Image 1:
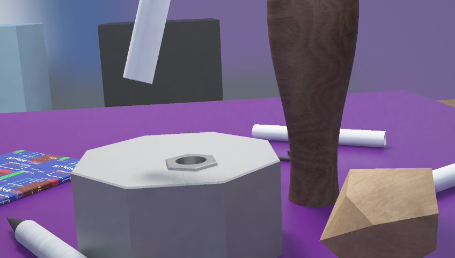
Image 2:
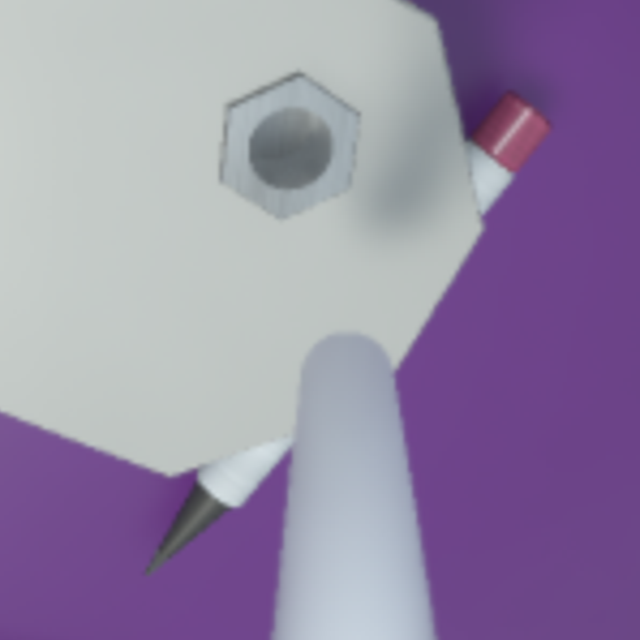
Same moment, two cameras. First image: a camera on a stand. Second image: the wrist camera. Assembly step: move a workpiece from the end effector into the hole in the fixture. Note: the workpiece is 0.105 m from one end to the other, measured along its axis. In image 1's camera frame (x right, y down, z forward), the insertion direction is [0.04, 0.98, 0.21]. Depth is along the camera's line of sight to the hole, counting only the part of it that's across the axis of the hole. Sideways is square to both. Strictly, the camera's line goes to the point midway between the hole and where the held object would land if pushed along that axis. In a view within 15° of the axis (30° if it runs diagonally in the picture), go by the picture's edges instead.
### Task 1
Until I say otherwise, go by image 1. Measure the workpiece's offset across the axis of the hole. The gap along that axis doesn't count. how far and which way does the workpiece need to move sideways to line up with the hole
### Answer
20.0 mm right
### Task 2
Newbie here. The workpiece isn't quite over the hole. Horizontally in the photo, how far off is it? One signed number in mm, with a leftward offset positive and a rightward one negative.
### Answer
+20.0 mm
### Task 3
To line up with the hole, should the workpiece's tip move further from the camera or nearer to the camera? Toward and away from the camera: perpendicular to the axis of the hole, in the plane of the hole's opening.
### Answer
Nearer
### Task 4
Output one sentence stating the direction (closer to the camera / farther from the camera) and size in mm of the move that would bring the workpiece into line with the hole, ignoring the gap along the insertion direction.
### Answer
Move it 5.8 mm closer to the camera.
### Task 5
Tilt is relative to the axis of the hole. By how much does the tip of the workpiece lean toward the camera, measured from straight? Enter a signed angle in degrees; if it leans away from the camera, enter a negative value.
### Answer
9°
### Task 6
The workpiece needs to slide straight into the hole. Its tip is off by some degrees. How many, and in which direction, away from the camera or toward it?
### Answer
9 degrees, toward the camera.
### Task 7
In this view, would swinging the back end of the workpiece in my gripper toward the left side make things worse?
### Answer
No
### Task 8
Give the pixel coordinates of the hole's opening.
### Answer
(190, 160)
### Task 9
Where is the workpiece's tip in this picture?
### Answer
(137, 80)
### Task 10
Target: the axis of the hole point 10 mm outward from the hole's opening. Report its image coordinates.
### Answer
(189, 137)
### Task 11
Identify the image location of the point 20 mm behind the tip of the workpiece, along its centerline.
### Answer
(147, 33)
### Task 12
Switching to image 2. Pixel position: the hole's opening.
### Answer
(291, 149)
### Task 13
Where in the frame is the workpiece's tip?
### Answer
(346, 376)
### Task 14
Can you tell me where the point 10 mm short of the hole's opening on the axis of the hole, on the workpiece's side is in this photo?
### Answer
(304, 170)
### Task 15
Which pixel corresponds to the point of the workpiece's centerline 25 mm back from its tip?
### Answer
(348, 438)
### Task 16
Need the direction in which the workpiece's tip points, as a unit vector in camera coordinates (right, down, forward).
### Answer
[0.03, -0.19, 0.98]
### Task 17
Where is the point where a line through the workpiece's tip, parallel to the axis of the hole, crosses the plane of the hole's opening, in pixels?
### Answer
(295, 274)
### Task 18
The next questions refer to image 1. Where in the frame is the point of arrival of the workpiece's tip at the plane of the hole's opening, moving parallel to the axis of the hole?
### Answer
(143, 160)
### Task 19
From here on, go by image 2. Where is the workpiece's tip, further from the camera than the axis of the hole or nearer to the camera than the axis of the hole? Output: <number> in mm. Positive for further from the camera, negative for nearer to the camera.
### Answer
18.8
